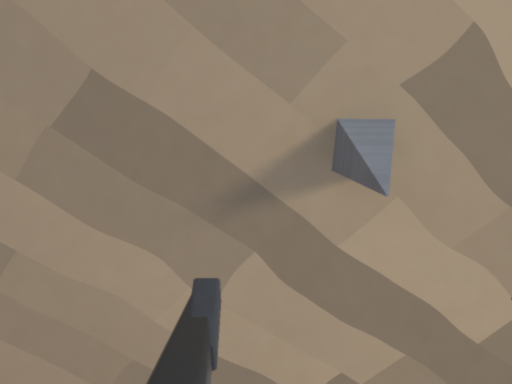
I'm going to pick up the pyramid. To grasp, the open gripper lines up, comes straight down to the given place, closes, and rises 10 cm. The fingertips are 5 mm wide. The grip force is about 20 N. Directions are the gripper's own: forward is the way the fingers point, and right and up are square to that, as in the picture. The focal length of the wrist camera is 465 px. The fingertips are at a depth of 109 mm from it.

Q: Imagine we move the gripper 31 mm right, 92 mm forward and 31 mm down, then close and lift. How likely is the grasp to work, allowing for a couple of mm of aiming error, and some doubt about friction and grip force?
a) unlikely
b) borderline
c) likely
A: b
